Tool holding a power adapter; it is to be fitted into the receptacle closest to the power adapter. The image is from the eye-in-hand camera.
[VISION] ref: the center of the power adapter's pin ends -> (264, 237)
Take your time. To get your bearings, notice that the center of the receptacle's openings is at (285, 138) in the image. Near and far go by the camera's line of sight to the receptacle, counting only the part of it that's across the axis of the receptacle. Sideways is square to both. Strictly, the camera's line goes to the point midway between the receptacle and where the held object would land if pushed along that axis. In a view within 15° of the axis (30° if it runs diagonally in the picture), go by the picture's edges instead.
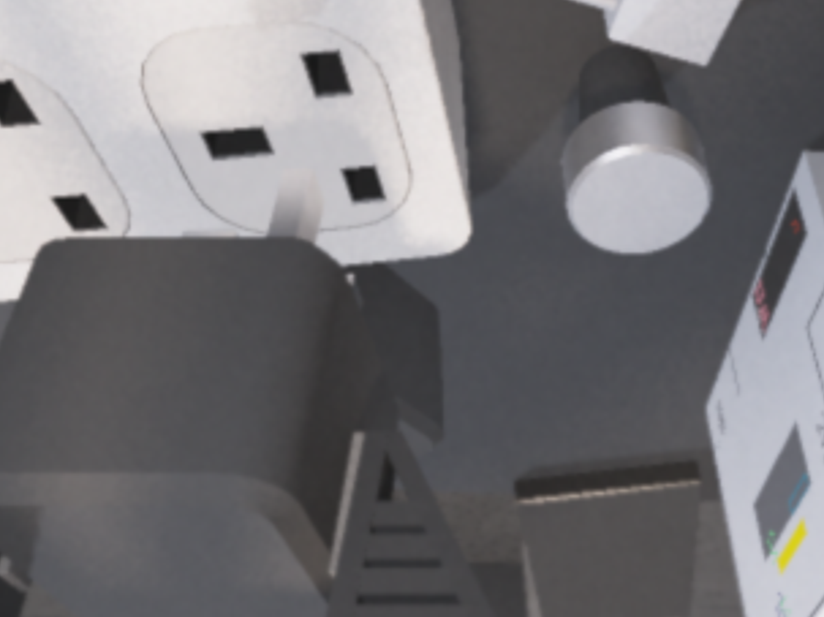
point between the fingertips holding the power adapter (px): (212, 442)
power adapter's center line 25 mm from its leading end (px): (230, 369)
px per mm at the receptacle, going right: 6.8
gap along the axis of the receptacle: 17.7 mm
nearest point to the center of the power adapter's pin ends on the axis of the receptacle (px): (281, 220)
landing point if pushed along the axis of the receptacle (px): (270, 156)
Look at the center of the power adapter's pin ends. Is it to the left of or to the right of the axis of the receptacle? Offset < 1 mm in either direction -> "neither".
left
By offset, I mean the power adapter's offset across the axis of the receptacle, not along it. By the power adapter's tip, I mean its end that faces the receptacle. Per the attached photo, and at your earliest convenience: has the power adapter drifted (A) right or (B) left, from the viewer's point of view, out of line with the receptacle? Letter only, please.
B
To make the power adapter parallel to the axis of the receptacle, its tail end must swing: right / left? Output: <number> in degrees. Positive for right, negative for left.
8
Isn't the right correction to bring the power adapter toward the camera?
Yes
